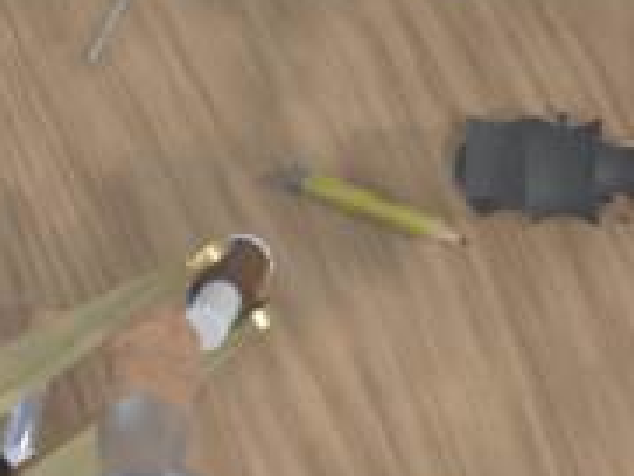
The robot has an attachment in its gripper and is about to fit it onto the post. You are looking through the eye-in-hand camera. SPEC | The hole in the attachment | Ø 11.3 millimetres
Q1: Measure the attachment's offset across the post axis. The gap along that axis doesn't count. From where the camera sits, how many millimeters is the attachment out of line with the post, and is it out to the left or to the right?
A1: 8 mm, to the left
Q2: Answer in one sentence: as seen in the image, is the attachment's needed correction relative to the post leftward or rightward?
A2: Its needed correction is rightward.
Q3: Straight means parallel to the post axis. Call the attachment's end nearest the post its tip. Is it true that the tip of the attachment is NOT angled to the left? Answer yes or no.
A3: no
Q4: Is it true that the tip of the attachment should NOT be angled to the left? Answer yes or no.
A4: yes
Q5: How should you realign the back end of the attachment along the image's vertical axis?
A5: Tilt it up
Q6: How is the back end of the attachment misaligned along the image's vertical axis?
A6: Tilted down
